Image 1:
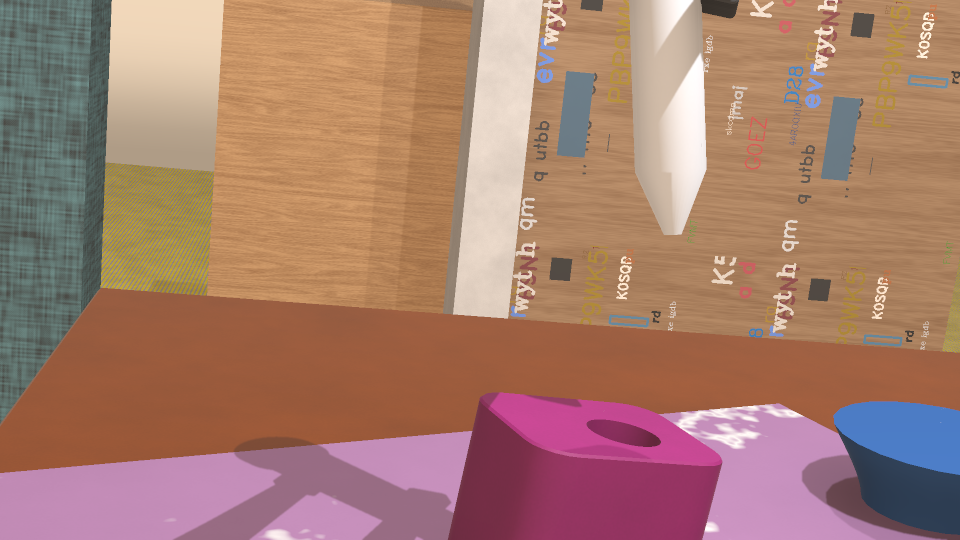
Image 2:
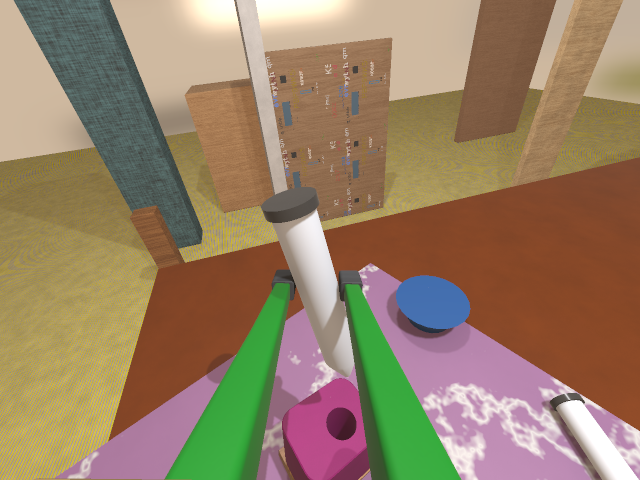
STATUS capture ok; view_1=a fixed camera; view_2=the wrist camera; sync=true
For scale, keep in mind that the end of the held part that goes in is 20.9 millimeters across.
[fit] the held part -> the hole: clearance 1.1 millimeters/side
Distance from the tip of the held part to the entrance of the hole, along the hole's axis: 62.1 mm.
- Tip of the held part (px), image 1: (672, 234)
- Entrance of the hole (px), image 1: (623, 432)
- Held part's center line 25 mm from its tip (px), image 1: (669, 149)
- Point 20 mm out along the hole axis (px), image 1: (639, 370)
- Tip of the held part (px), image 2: (346, 373)
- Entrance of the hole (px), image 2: (341, 423)
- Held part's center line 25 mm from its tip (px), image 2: (338, 347)
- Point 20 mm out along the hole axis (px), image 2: (343, 409)
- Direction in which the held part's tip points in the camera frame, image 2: [0.25, 0.84, 0.47]
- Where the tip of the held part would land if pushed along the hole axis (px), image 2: (341, 421)
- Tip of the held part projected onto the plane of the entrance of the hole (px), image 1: (623, 432)
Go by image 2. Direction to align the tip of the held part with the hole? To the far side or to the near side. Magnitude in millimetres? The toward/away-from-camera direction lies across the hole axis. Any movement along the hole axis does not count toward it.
1 mm to the near side
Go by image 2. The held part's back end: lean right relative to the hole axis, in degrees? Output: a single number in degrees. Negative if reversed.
-16
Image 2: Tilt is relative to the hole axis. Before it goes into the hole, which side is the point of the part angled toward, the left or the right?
It's angled toward the right.
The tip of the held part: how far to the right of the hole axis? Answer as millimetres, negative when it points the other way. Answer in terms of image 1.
0
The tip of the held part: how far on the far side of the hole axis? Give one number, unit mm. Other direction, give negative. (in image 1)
1
